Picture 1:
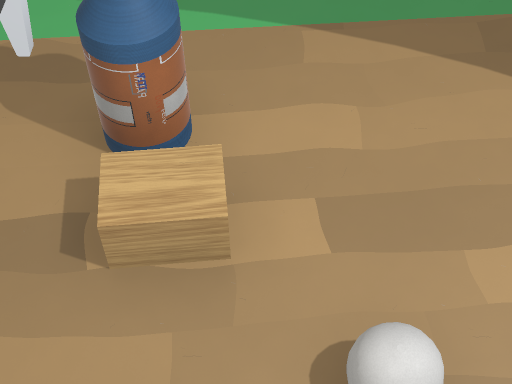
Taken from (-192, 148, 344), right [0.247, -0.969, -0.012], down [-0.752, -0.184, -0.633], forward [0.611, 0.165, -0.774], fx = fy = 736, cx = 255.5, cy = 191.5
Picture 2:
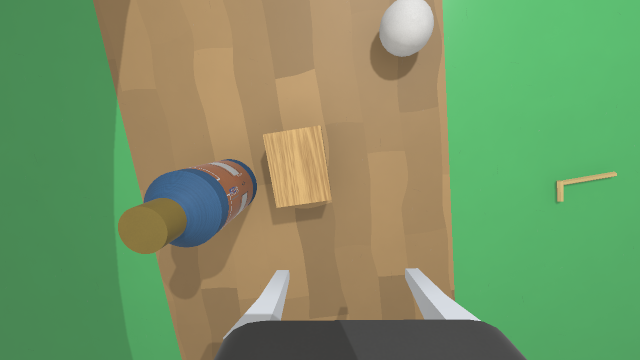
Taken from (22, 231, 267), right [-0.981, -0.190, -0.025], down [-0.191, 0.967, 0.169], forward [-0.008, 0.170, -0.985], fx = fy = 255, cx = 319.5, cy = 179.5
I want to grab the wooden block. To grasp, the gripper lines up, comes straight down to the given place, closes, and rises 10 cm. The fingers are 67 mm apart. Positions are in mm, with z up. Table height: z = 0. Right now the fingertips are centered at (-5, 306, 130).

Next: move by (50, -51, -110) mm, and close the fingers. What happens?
It's held firmly, and lifts cleanly.

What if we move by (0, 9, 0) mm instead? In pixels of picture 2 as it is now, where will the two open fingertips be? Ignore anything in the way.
(286, 287) and (401, 286)

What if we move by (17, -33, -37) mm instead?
(280, 200) and (376, 198)
